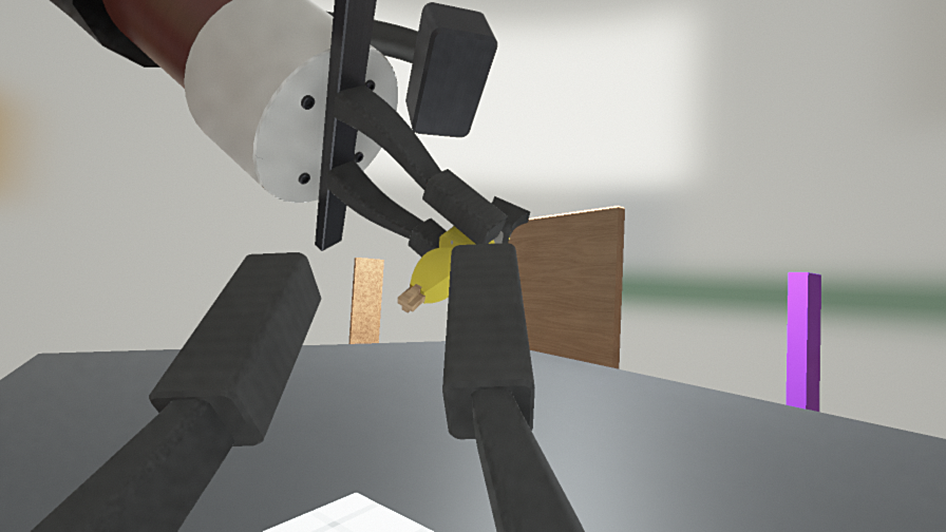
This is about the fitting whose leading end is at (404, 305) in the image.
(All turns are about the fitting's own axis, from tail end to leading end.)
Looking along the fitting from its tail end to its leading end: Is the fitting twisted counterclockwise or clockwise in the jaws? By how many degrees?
clockwise, 14°
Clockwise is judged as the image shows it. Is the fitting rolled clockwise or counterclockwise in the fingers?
counterclockwise
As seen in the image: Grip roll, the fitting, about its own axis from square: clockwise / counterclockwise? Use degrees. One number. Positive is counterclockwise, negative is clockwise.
14
